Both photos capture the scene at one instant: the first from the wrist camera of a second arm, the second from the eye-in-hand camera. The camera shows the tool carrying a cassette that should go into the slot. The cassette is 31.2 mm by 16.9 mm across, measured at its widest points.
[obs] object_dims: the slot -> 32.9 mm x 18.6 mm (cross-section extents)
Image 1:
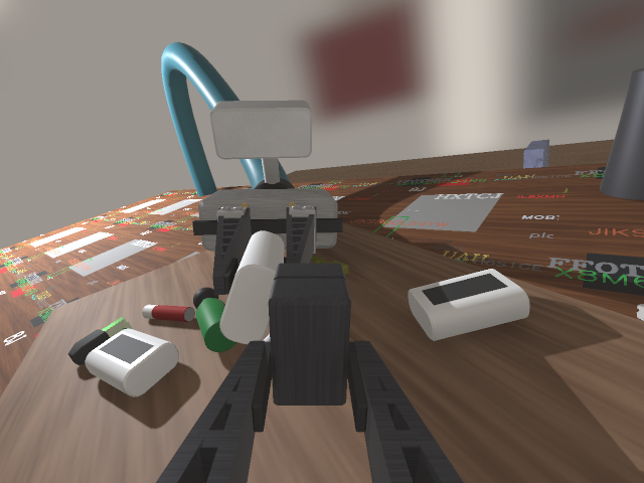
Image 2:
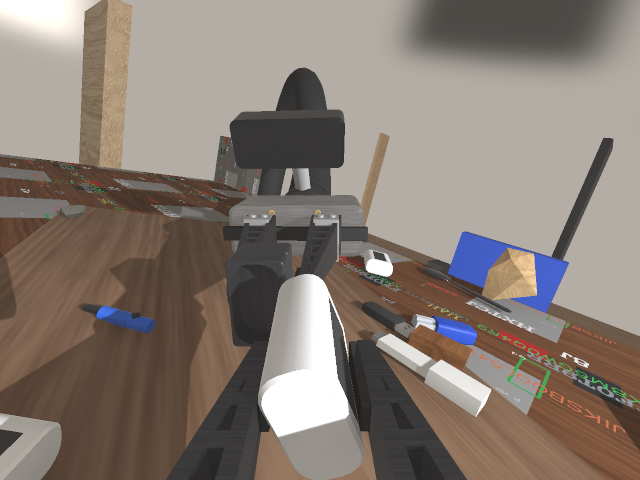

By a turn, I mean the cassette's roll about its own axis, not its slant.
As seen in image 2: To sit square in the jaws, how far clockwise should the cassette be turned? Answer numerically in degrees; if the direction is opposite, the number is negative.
20.4
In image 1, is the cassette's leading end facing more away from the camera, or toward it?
toward
